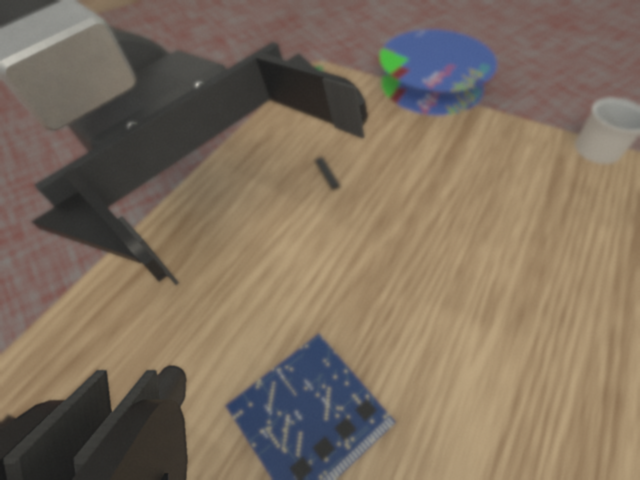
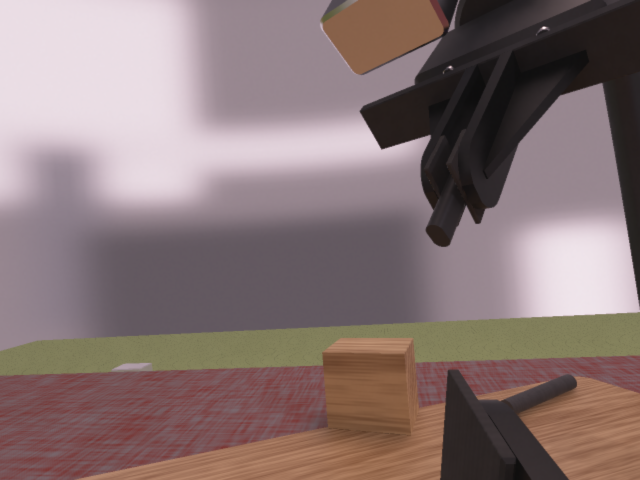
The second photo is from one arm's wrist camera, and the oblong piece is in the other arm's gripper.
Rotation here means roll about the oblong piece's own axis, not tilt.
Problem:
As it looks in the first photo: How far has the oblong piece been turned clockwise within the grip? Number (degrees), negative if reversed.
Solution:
6
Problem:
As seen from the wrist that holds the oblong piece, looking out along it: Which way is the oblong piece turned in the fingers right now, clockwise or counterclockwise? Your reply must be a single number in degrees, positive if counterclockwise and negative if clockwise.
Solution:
-6
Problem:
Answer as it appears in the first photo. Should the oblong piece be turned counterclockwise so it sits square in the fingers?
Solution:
Yes
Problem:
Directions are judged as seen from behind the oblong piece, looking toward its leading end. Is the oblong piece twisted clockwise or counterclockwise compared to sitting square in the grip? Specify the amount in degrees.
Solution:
Clockwise, 6 degrees
